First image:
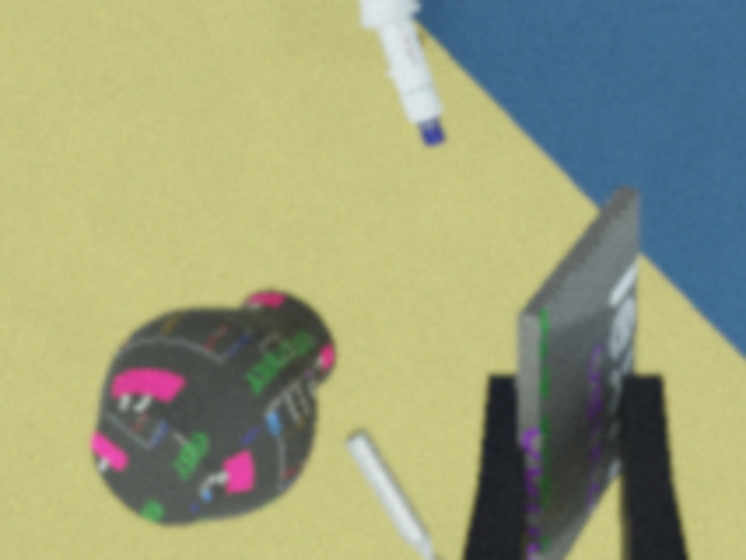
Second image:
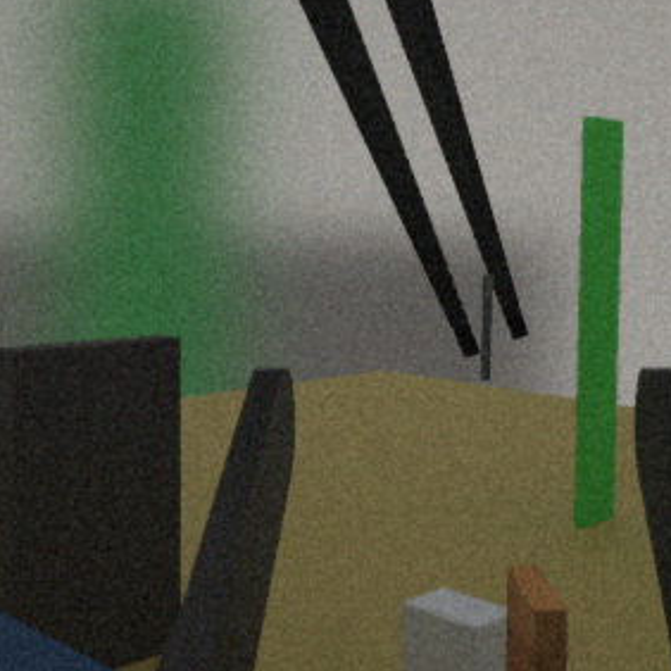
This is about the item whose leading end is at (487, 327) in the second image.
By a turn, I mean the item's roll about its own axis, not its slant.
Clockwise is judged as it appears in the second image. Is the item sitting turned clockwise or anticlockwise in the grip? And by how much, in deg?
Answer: 23° clockwise
